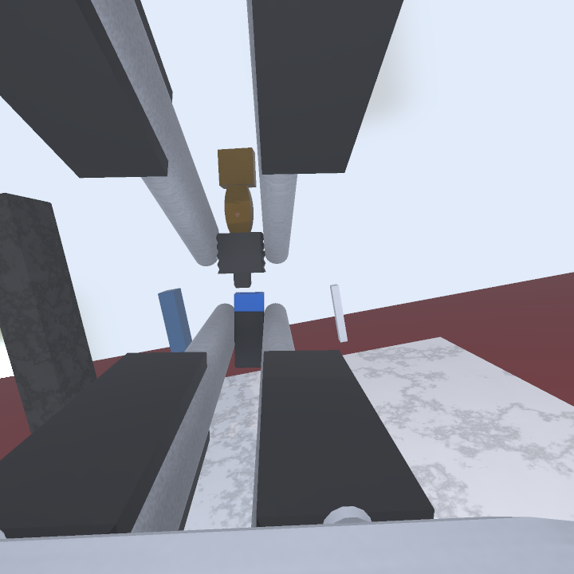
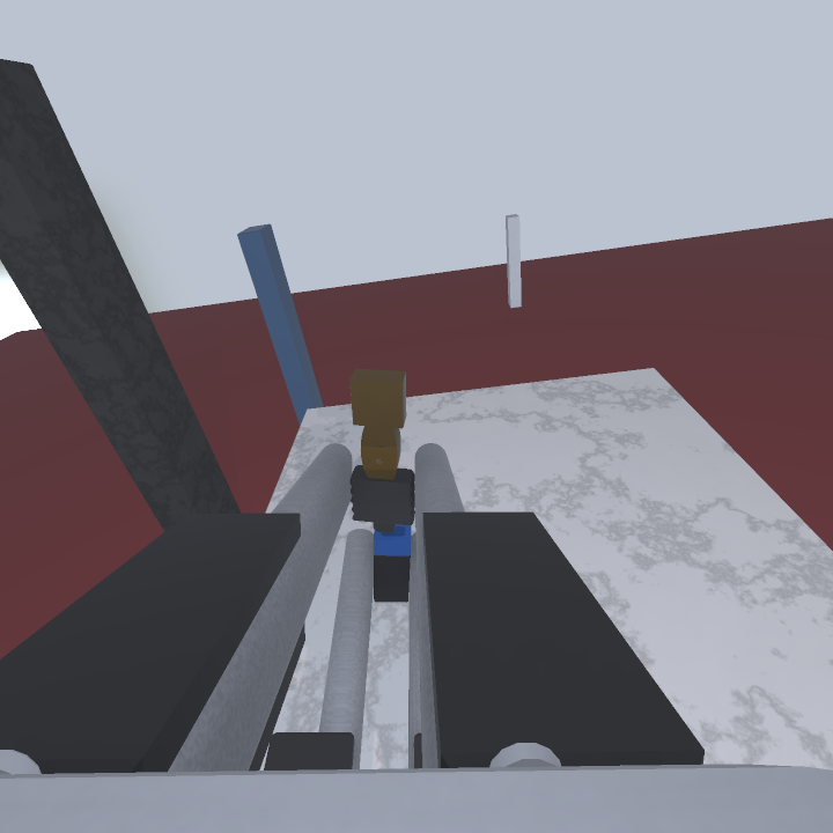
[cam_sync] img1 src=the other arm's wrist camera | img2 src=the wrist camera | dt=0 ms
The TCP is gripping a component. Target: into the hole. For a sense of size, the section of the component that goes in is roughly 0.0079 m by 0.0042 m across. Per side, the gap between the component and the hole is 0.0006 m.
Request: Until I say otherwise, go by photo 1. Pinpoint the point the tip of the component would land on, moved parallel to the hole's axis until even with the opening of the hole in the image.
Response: (242, 293)
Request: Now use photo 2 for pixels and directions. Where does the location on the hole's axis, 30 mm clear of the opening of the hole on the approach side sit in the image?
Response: (394, 465)
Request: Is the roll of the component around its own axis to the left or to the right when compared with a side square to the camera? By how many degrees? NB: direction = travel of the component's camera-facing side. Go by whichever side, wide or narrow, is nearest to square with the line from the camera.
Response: 12° left
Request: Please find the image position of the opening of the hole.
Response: (392, 530)
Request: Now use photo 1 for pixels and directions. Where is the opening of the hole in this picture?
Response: (249, 293)
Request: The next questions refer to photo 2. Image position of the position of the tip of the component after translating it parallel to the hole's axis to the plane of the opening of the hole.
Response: (384, 534)
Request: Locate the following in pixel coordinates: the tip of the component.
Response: (384, 529)
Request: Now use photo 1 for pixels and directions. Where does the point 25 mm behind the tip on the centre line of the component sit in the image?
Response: (240, 233)
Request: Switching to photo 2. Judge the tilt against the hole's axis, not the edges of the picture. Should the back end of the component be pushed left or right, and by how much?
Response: Right, 2°
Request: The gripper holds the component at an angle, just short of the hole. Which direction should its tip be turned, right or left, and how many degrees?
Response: Left, 2 degrees
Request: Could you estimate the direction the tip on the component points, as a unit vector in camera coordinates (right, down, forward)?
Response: [-0.01, 0.86, 0.51]
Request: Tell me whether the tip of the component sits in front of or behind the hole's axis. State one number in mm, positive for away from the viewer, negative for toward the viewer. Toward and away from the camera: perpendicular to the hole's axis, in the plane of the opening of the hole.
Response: -2
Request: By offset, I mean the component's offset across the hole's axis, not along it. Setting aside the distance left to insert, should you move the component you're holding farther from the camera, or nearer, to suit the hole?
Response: Farther
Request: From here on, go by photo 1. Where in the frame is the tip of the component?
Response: (242, 287)
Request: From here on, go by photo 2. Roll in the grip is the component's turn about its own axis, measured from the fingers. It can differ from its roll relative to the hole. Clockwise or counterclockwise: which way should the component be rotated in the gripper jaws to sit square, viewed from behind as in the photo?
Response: Counterclockwise
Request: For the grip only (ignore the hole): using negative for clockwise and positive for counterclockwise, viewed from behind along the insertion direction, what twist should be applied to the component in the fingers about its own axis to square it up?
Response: 8°
